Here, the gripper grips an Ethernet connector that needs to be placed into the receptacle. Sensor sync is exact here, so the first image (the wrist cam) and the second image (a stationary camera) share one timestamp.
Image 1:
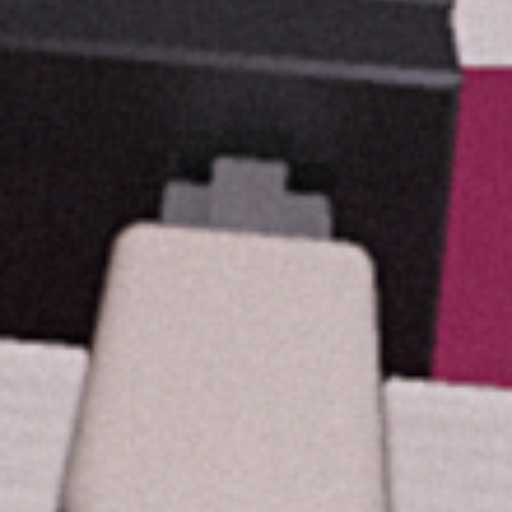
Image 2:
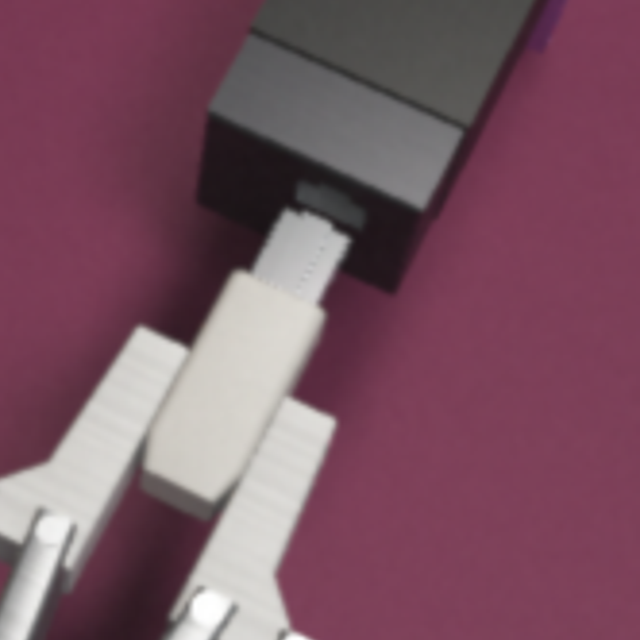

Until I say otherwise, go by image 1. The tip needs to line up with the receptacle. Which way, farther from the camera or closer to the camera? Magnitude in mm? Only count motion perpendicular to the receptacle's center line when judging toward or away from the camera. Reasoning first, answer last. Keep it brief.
Image 1: tip at (244,231), receptacle at (249,202)
Image 2: tip at (315,231), receptacle at (330,205)
Let g be the gap along the axis, d the offset away from image 1's camera, and s the offset to the right in image 1
s ≈ -0.1 mm
In image 1 it looks 2.1 mm out along the axis: 0.4 g + 0.92 d = 2.1
In image 2 it looks 5.1 mm out along the axis: 0.9 g + 0.44 d - 0.05 s = 5.1
Solving: g = 5.8 mm, d = -0.2 mm
Answer: 0.2 mm farther
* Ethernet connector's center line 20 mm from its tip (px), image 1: (234,364)
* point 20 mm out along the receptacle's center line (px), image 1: (239,325)
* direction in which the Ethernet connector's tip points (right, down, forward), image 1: [0.07, -0.19, 0.98]
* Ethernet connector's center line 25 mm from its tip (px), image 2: (251,353)
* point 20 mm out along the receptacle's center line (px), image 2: (280,301)
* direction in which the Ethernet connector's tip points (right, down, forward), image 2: [0.45, -0.80, 0.40]
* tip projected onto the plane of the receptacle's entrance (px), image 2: (330,204)
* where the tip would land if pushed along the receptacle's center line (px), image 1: (247,198)
